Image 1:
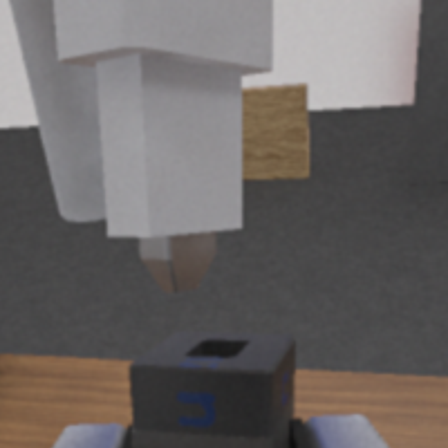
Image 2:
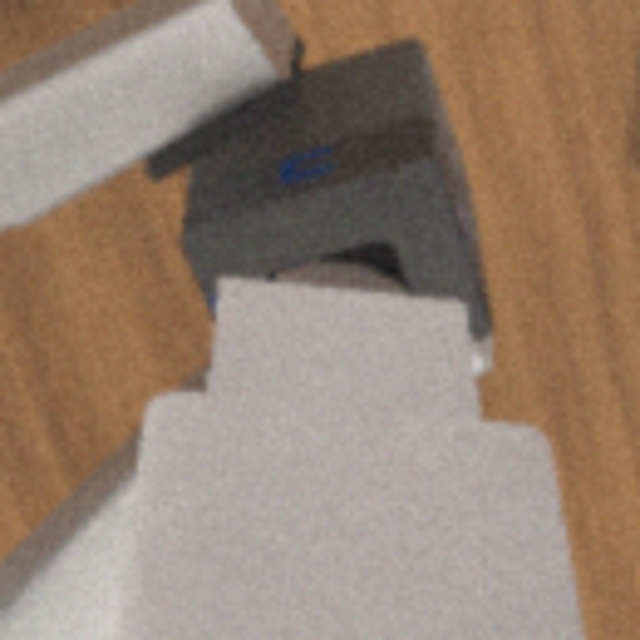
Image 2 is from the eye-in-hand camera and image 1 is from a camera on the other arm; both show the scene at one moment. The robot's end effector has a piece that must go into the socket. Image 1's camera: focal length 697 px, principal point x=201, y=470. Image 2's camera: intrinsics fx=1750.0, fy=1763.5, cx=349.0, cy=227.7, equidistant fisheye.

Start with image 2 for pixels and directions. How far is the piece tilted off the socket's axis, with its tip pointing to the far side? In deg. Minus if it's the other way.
0
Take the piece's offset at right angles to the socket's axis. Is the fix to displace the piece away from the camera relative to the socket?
Yes
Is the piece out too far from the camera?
No
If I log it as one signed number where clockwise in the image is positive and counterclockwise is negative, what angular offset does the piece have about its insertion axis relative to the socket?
25°
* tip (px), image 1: x=180, y=290
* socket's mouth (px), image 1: x=218, y=348
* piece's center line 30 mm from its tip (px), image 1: x=170, y=24
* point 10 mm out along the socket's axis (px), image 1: x=217, y=270
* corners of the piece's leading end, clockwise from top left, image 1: x=162, y=291, x=184, y=287, x=197, y=288, x=176, y=292
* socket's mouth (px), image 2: x=339, y=288
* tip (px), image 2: x=336, y=277
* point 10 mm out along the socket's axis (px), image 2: x=341, y=357
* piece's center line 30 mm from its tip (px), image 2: x=341, y=531
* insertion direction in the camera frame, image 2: [-0.02, -0.50, 0.86]
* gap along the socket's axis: 7.3 mm
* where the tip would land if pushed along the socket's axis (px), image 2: x=334, y=229
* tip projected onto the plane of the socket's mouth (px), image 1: x=182, y=344
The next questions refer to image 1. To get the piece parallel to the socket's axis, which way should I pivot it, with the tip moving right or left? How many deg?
0°
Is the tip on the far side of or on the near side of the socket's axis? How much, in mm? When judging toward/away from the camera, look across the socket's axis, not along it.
far side, 2.7 mm
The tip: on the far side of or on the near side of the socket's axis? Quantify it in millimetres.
far side, 2.7 mm
